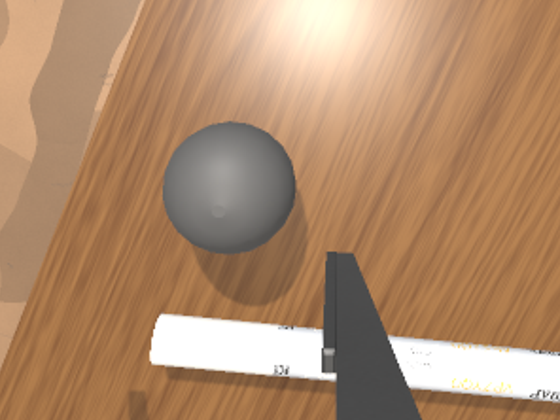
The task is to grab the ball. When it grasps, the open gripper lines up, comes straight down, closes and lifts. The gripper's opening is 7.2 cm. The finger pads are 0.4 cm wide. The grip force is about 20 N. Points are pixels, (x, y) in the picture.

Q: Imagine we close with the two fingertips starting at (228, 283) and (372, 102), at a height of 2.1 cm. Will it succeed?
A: No
